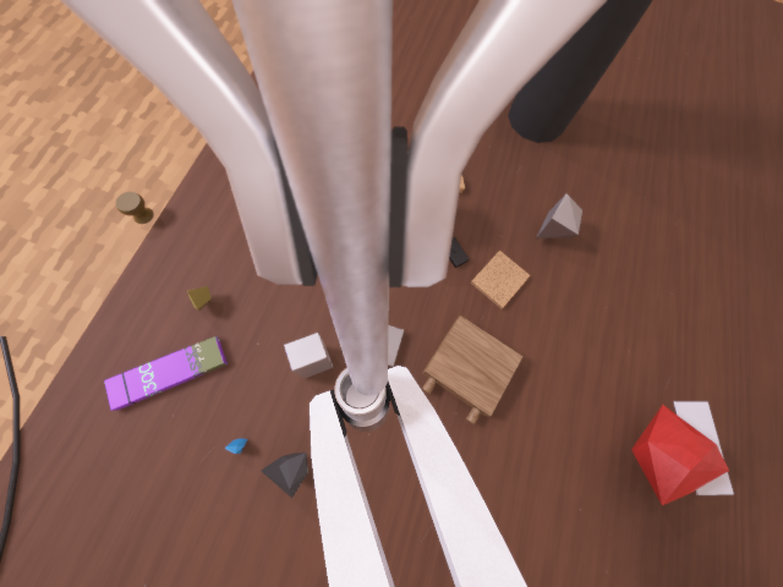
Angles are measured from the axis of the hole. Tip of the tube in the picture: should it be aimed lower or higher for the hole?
higher

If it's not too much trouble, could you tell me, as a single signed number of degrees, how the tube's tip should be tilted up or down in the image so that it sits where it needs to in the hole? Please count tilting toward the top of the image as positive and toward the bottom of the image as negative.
+3°

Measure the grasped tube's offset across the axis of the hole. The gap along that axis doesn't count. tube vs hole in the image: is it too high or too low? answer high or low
high

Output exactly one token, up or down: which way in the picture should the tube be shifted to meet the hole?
down

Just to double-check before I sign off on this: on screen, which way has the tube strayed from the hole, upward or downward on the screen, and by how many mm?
Upward, 2.7 mm

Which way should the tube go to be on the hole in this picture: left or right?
left

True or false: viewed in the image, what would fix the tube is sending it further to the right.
False
